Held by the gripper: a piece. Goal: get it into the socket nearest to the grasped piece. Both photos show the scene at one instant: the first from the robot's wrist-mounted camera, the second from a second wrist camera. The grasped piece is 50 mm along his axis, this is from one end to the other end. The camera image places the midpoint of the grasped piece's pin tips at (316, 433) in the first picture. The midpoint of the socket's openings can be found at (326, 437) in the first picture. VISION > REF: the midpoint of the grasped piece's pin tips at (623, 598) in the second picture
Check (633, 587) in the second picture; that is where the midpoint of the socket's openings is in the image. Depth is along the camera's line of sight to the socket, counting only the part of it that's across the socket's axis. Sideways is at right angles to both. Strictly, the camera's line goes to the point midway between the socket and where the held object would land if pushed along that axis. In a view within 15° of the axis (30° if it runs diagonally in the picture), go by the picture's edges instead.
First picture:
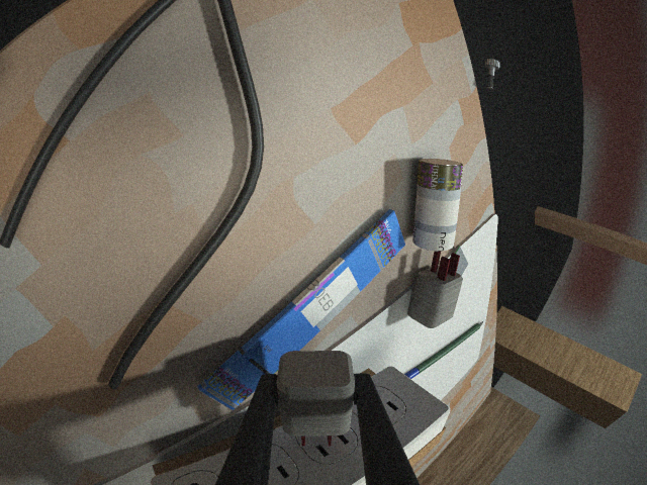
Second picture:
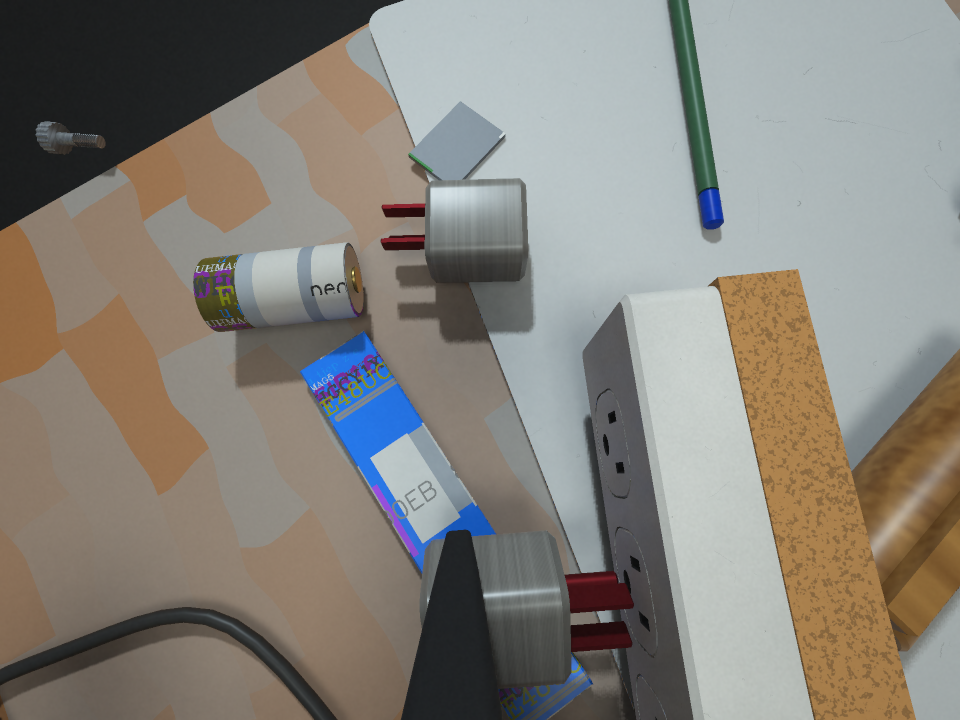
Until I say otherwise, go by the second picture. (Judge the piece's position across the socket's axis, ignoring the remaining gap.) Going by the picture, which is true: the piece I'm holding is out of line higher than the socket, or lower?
lower
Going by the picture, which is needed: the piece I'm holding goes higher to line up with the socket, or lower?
higher
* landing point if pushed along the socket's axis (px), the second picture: (630, 597)
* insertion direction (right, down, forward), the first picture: [0.01, 0.93, 0.36]
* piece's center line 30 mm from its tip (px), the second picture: (505, 607)
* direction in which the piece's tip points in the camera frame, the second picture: [1.00, -0.09, -0.01]
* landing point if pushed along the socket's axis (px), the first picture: (316, 435)
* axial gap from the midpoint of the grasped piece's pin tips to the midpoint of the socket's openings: 1.9 mm
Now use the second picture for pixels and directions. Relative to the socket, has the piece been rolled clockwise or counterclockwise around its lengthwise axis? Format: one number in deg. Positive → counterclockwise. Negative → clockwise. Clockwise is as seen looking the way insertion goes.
-34
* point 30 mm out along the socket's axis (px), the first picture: (326, 403)
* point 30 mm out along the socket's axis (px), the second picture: (512, 598)
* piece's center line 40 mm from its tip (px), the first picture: (315, 383)
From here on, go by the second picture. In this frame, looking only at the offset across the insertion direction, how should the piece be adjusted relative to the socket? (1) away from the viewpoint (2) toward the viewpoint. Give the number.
2
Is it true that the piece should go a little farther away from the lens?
No
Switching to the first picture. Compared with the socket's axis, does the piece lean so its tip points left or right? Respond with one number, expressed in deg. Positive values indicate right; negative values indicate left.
-1
